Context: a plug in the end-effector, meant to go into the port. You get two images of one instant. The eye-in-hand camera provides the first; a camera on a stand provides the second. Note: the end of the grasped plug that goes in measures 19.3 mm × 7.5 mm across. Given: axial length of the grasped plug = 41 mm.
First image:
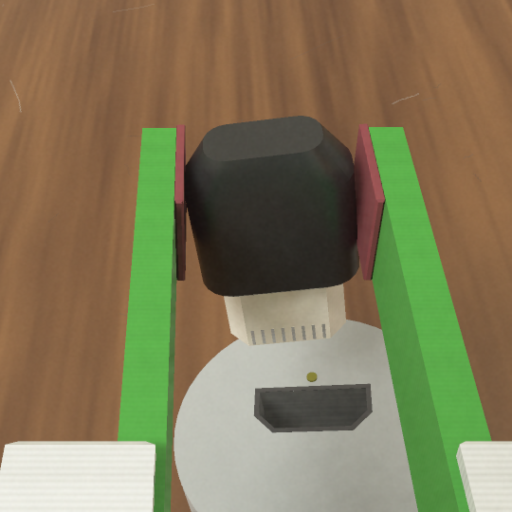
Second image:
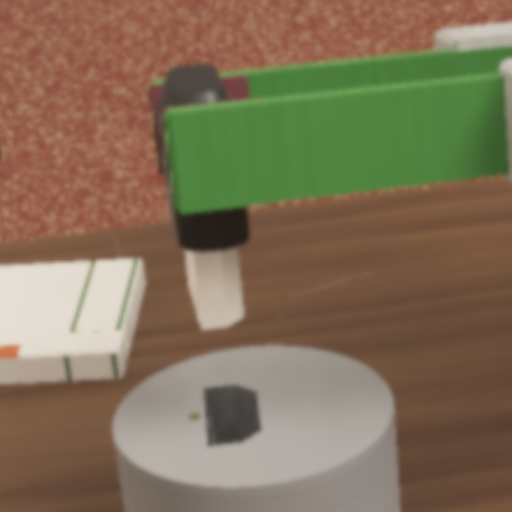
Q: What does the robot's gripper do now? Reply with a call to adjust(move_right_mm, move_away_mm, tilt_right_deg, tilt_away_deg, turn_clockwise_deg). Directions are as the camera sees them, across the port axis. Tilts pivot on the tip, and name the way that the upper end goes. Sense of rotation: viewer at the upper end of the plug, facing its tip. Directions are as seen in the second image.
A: adjust(0.6, 1.6, -1, -2, 5)
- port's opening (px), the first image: x=312, y=408
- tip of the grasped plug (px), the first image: x=288, y=325
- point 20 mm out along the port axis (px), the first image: x=299, y=337
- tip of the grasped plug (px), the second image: x=216, y=305
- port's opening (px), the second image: x=232, y=413
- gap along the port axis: 22.6 mm
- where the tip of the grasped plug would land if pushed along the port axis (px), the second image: x=229, y=418
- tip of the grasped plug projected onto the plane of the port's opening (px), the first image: x=303, y=405
